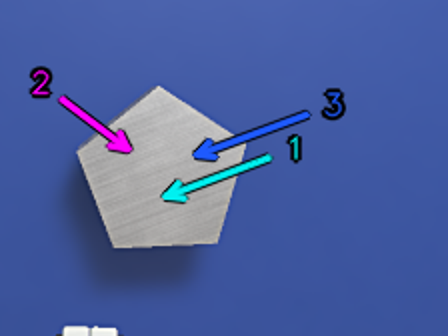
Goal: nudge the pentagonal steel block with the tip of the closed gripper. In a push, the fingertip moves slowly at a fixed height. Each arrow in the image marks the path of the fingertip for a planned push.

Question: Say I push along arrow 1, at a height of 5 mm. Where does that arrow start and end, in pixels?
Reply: From [268, 157] to [166, 196]

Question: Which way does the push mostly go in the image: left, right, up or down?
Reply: left

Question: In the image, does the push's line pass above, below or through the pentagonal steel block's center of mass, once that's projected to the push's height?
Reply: Below it

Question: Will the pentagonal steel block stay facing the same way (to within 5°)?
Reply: No
